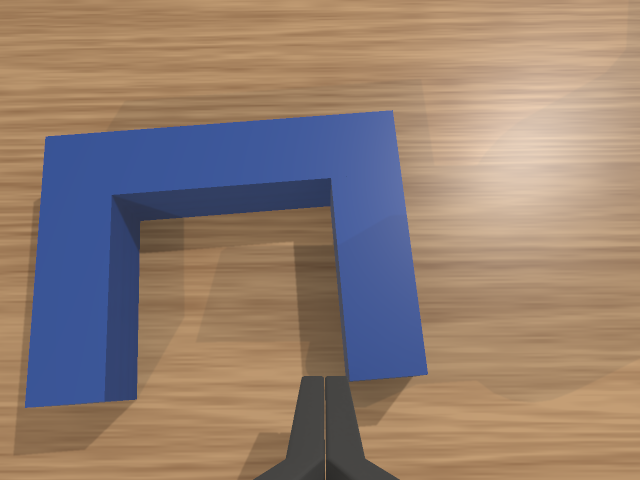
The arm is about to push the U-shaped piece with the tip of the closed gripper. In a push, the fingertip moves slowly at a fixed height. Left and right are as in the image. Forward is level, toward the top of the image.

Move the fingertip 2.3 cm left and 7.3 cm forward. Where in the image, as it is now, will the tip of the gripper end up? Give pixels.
(237, 127)

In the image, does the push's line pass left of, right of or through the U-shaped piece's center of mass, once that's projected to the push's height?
Right of it

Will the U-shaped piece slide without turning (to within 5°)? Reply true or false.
false

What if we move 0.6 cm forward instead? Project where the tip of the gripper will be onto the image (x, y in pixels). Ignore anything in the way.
(324, 389)

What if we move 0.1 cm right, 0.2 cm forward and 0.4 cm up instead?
(328, 410)
